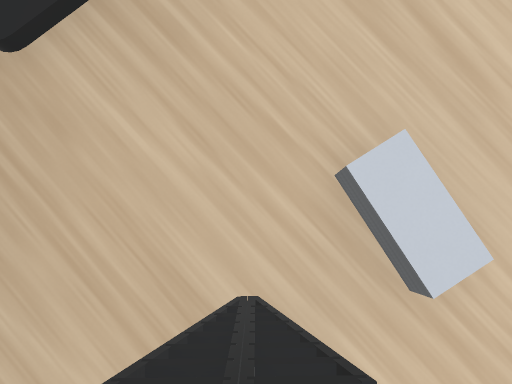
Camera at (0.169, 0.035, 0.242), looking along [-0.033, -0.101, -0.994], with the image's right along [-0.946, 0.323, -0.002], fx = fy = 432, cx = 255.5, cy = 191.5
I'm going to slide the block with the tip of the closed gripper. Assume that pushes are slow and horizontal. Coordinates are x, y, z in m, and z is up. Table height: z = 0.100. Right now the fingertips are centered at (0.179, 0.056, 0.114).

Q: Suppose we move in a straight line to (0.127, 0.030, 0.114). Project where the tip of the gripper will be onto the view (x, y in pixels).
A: (385, 178)

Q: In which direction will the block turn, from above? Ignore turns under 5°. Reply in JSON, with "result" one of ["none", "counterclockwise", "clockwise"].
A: {"result": "clockwise"}
